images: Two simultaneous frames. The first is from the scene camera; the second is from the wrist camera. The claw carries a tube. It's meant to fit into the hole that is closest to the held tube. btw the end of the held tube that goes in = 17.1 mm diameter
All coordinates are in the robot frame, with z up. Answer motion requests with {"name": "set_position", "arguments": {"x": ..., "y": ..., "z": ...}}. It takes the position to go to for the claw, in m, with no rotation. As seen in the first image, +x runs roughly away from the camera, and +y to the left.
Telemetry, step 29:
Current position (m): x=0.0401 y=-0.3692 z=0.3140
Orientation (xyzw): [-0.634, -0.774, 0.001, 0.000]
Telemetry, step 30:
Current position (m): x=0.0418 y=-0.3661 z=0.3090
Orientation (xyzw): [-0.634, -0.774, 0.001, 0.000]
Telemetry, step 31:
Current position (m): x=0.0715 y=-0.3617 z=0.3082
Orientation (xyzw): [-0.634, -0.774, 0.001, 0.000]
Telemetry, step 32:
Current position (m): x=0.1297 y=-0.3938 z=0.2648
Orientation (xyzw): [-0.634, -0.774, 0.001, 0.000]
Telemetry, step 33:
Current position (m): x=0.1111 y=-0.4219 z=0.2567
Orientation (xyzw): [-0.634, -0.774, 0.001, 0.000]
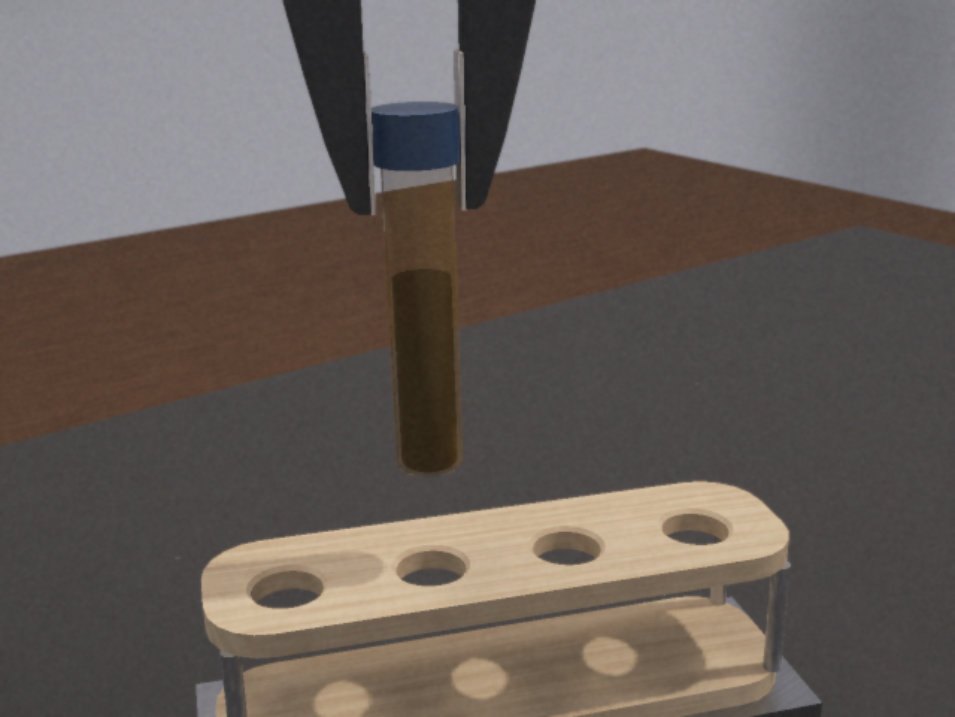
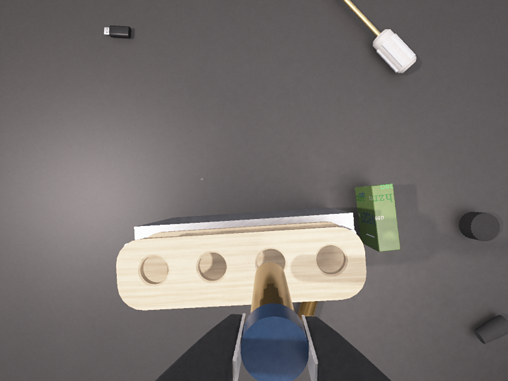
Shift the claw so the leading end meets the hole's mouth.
{"name": "set_position", "arguments": {"x": 0.1090, "y": -0.4215, "z": 0.2279}}

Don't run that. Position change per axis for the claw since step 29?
x=0.0710 y=-0.0527 z=-0.0573

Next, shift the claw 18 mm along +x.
{"name": "set_position", "arguments": {"x": 0.1291, "y": -0.4219, "z": 0.2567}}
